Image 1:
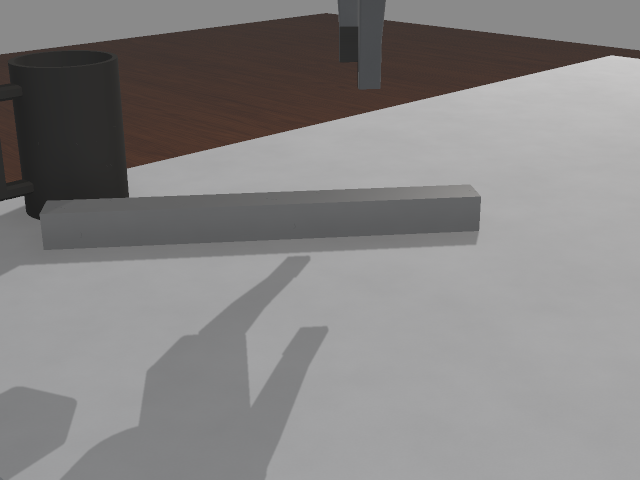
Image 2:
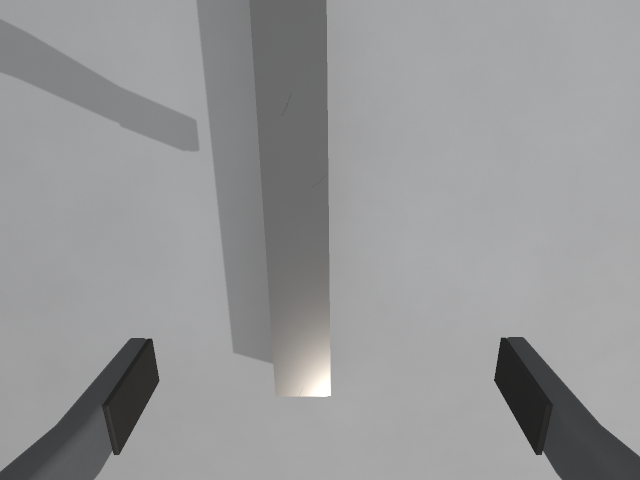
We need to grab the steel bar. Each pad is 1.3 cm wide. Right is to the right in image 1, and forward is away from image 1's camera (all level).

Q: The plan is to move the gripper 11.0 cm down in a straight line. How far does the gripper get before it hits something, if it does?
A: About 10.1 cm
